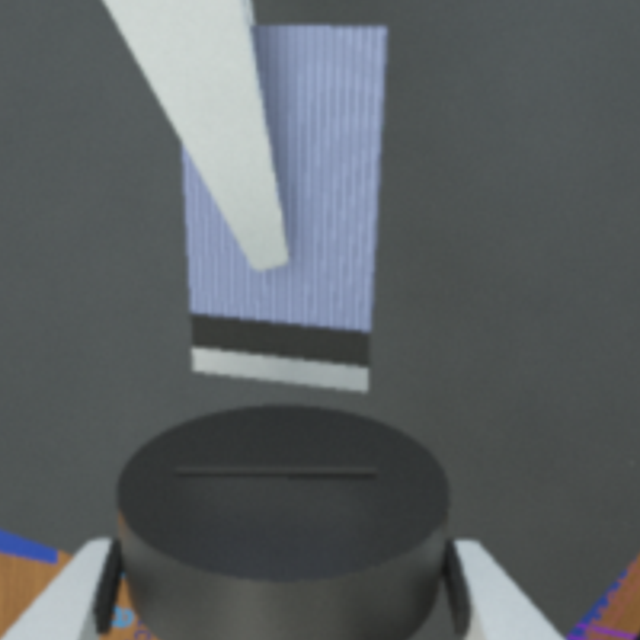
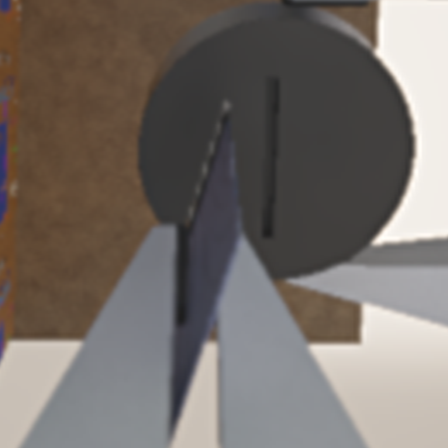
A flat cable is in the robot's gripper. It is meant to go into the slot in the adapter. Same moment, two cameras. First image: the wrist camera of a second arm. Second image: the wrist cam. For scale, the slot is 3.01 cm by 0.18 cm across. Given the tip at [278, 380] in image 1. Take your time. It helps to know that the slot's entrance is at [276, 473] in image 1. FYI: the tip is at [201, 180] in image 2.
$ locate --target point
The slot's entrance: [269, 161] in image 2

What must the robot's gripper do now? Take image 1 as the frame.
Turn the flat cable 16 deg anticlockwise, as seen from its back end. Move the flat cable 12.1 mm nearer to the camera. Then slide it straight in.
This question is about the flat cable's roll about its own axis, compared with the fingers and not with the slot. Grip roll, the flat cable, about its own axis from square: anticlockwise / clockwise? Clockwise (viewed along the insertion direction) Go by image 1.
clockwise
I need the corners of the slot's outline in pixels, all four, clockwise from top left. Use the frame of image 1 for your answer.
[178, 470], [374, 470], [375, 476], [176, 476]
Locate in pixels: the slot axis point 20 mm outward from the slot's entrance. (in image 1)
[276, 351]
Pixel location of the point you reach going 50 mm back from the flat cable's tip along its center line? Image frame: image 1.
[278, 35]
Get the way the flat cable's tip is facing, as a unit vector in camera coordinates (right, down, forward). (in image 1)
[0.00, 0.89, 0.46]
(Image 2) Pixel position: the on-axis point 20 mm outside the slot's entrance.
[279, 206]
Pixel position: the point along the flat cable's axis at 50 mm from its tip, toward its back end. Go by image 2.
[202, 344]
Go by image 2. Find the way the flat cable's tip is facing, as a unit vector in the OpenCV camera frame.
[-0.01, -0.33, 0.95]
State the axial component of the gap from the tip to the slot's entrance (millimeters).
10.0 mm
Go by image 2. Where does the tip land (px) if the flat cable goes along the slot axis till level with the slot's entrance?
[201, 159]
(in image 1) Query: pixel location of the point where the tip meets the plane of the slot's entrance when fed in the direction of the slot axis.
[278, 435]
